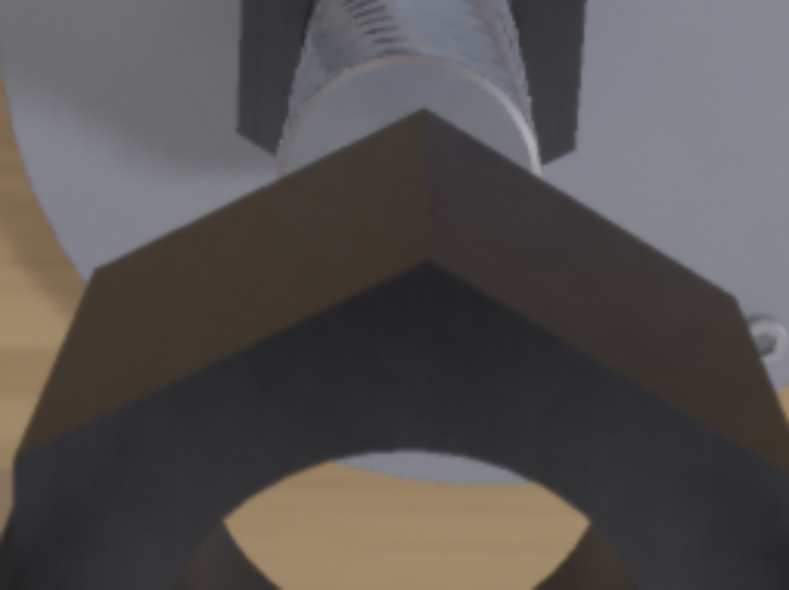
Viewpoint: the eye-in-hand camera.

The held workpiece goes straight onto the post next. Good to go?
Yes. It's lined up and straight, so guide it straight on.
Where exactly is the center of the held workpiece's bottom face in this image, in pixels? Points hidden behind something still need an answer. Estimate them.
(406, 449)
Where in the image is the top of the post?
(409, 184)
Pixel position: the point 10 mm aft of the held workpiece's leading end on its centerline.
(406, 549)
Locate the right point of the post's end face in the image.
(533, 185)
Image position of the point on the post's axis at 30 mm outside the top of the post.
(407, 346)
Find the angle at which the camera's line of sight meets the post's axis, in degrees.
21.5 deg
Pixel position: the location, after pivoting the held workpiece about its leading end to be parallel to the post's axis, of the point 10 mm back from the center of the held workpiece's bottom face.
(405, 546)
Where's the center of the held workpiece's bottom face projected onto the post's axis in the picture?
(406, 447)
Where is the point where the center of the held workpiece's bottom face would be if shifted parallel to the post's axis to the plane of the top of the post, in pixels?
(410, 185)
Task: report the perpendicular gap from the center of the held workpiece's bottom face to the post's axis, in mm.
0.1 mm
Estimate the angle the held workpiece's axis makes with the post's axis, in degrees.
1.4 deg
